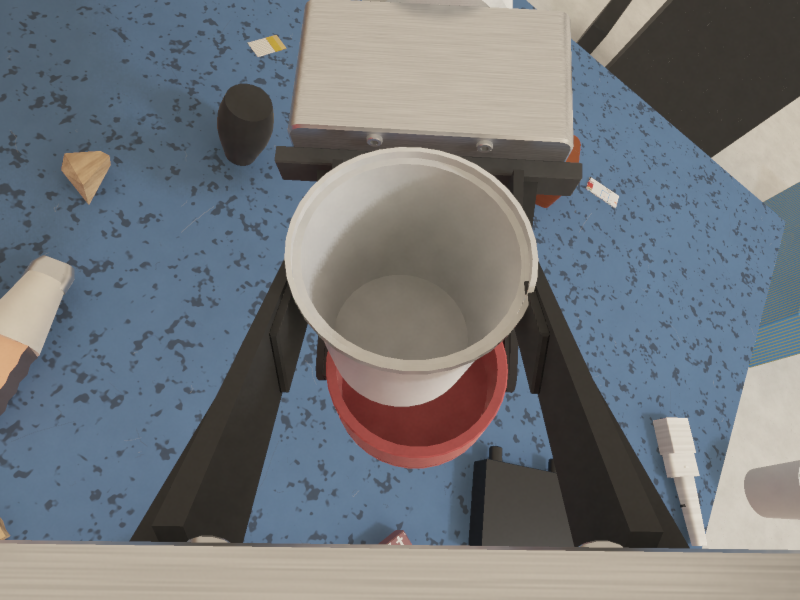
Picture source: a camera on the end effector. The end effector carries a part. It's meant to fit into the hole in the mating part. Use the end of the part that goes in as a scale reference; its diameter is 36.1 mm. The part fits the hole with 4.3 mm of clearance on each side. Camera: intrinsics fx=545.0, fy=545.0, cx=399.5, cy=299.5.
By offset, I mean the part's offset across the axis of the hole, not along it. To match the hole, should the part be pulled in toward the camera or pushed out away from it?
Pulled in
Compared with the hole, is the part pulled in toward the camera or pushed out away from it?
Pushed out
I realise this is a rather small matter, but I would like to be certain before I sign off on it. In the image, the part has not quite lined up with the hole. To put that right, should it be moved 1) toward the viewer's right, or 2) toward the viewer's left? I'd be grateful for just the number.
1
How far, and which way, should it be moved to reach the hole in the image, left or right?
5 mm right
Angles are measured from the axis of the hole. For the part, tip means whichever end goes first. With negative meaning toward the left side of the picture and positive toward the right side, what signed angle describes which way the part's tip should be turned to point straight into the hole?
+2.1°
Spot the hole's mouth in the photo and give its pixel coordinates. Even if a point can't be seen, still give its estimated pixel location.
(416, 364)
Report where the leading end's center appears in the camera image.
(400, 336)
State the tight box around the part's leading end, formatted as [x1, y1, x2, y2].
[329, 273, 470, 406]
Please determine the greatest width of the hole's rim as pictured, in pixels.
161
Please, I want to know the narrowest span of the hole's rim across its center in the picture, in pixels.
155
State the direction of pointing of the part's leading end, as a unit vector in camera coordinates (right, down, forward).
[-0.04, 0.40, 0.92]
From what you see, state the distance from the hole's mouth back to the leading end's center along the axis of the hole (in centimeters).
1.4
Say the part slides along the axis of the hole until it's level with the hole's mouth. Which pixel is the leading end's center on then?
(400, 353)
